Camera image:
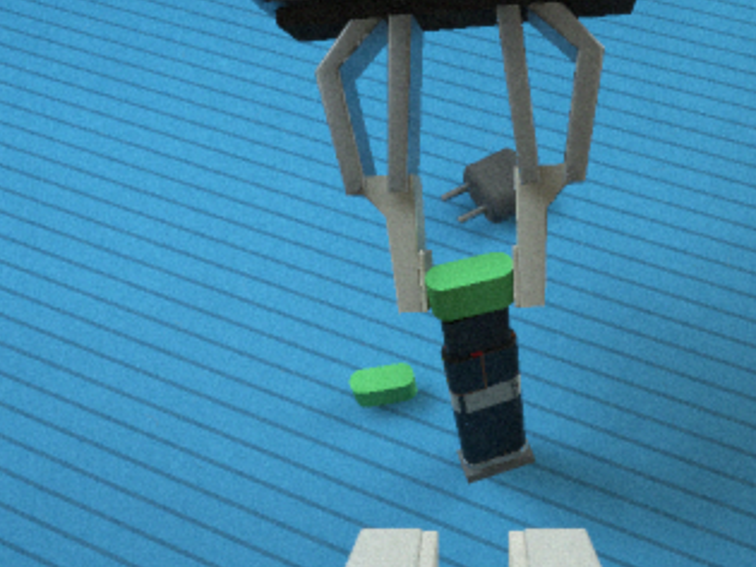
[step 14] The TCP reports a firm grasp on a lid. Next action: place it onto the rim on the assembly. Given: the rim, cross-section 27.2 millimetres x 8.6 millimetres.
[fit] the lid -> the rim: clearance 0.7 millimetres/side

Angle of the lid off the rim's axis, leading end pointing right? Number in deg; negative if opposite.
0
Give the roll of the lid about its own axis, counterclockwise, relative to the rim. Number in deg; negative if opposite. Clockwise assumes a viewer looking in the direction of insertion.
-5
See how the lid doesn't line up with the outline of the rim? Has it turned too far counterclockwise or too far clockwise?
clockwise
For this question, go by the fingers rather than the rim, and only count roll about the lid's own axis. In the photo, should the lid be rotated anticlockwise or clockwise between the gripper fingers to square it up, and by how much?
It should be rotated 15° clockwise between the fingers.
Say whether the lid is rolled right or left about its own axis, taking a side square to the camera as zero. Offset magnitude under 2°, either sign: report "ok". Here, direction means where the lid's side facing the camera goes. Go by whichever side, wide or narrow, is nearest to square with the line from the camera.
right
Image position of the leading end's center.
(473, 302)
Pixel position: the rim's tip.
(473, 309)
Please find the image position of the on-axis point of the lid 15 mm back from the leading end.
(469, 272)
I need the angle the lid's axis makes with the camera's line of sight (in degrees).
45°
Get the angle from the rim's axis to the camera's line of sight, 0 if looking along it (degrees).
44°
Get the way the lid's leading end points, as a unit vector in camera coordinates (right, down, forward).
[0.10, 0.59, 0.80]
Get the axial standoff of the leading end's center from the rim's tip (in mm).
5.9 mm
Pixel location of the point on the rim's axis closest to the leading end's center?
(471, 298)
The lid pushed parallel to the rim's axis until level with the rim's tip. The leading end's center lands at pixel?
(475, 313)
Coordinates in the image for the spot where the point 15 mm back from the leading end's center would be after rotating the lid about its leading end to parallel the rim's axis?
(469, 272)
